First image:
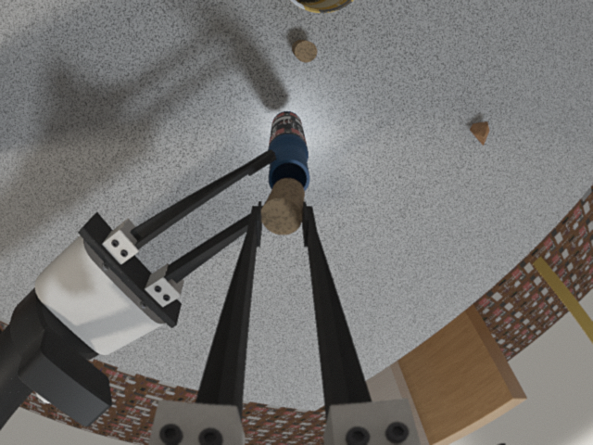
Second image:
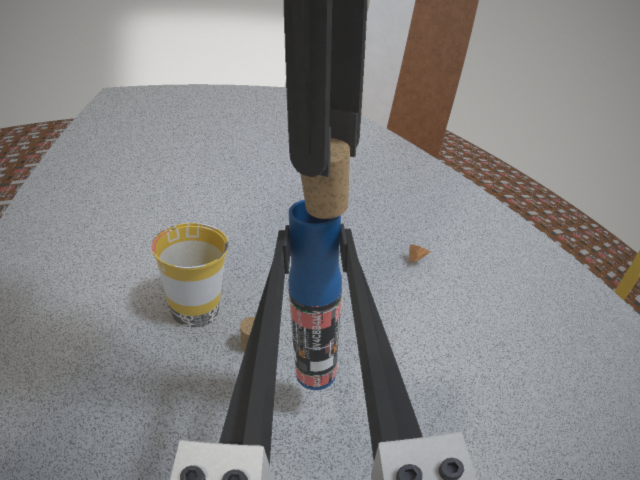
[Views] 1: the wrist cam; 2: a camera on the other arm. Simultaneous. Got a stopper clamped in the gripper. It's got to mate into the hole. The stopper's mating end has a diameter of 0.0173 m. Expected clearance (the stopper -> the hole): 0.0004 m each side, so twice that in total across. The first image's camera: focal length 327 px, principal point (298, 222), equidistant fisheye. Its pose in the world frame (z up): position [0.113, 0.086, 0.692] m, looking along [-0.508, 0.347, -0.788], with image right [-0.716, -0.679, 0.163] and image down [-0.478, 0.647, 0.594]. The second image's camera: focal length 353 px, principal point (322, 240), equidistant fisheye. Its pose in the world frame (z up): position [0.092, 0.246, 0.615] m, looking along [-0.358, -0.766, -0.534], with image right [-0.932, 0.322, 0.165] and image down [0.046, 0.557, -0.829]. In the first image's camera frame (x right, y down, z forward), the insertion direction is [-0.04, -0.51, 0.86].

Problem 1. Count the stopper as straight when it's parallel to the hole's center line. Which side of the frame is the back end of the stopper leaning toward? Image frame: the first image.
Left

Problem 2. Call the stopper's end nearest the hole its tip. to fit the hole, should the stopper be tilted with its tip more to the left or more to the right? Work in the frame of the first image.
left

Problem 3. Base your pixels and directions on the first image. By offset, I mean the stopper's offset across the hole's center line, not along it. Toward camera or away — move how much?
5.6 mm toward the camera.
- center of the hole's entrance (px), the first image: (289, 179)
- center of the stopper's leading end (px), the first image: (288, 193)
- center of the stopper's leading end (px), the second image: (327, 205)
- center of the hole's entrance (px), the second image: (314, 211)
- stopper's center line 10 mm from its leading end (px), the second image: (325, 183)
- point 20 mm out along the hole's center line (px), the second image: (314, 165)
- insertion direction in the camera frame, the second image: [-0.01, 0.81, 0.59]
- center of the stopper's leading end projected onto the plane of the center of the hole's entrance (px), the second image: (326, 215)
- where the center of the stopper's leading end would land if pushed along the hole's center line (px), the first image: (288, 189)
